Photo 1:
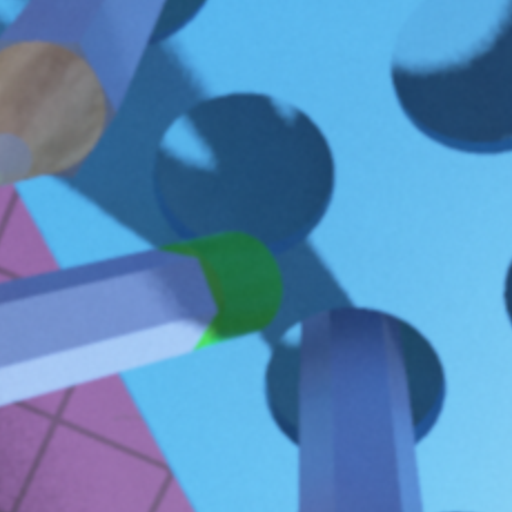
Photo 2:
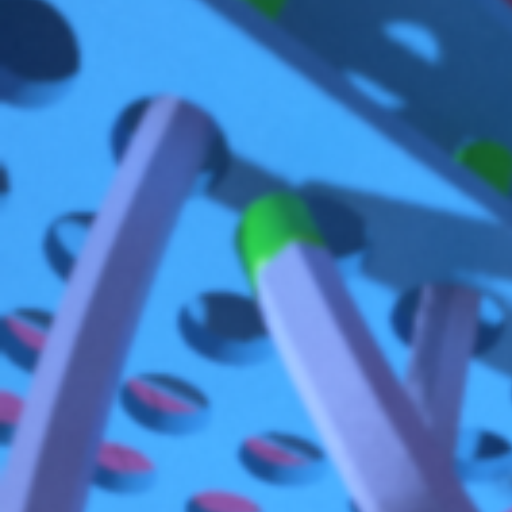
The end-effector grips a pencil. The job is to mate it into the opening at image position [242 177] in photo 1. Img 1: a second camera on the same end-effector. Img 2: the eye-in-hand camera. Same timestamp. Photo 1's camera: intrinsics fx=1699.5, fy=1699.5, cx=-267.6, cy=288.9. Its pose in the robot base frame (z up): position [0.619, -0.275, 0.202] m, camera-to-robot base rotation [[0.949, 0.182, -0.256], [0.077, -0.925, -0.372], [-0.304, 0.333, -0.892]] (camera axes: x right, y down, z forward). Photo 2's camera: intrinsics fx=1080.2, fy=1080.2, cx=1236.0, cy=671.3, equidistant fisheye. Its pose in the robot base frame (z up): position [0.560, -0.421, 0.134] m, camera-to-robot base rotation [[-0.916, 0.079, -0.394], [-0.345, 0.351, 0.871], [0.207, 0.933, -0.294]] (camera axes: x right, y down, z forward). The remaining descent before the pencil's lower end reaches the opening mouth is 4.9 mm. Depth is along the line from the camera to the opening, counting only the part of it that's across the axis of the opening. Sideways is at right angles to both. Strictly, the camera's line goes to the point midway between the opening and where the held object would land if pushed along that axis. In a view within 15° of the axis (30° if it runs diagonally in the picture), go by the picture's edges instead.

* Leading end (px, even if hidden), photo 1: (243, 281)
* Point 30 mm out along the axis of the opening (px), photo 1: (229, 279)
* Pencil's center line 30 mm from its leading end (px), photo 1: (28, 335)
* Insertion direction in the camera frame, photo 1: [0.30, -0.33, 0.89]
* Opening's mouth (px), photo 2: (313, 241)
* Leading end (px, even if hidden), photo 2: (268, 225)
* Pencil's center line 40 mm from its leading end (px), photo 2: (383, 449)
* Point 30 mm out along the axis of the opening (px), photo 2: (256, 448)
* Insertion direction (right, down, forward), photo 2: [-0.21, -0.93, 0.29]
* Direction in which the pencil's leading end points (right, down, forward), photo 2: [-0.69, -0.73, 0.00]
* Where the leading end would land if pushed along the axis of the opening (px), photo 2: (280, 195)
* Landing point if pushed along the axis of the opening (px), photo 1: (245, 265)
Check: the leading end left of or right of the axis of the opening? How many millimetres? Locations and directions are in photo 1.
Right, 1 mm
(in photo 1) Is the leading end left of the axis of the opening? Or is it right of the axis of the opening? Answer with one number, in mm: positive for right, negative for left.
1
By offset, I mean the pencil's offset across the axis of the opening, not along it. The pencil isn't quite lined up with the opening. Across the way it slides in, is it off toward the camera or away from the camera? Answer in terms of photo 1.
away
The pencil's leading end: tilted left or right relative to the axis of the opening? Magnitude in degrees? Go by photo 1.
Right, 35°
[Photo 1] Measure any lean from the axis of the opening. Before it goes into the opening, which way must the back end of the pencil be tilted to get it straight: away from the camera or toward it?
The back end must be tilted 4° away from the camera.
